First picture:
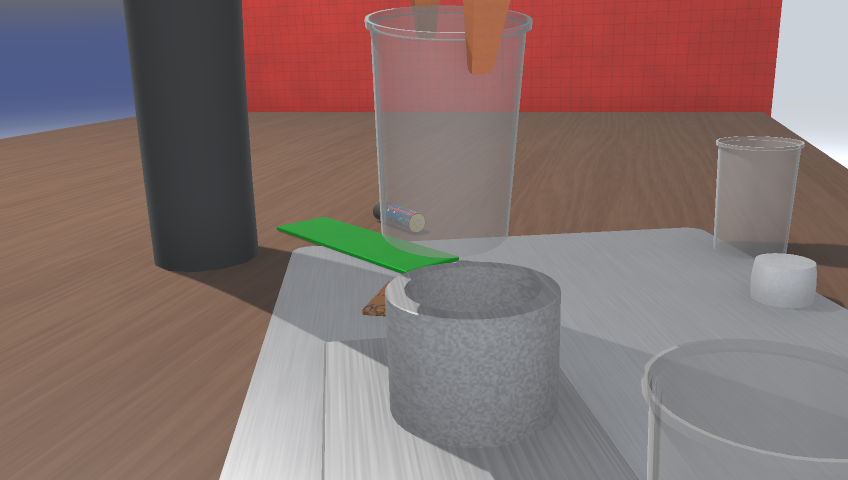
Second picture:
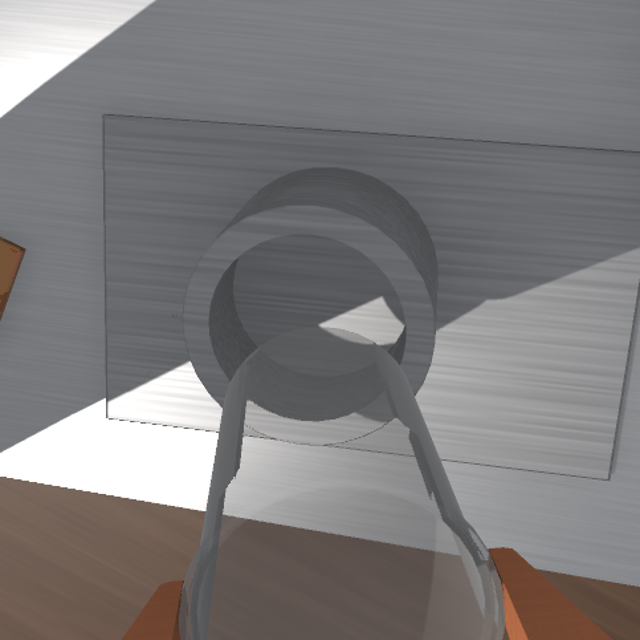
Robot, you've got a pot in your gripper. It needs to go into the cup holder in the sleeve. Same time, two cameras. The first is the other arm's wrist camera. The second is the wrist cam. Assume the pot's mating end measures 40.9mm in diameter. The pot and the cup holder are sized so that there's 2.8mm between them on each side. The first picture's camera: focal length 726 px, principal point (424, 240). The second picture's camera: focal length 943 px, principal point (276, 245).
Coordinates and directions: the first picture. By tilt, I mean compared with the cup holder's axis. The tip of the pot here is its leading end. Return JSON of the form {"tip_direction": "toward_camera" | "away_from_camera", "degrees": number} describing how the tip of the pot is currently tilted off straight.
{"tip_direction": "away_from_camera", "degrees": 10.3}

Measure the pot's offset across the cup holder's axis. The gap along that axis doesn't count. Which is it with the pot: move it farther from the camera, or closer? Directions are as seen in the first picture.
Move it farther from the camera, 8.4 mm.

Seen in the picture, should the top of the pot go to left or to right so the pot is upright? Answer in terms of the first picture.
left

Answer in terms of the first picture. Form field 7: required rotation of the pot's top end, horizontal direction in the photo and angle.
Left, 2.2°

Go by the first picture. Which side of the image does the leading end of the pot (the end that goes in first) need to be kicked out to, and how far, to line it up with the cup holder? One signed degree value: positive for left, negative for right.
-2.2°

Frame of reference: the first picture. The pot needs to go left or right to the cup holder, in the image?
Right
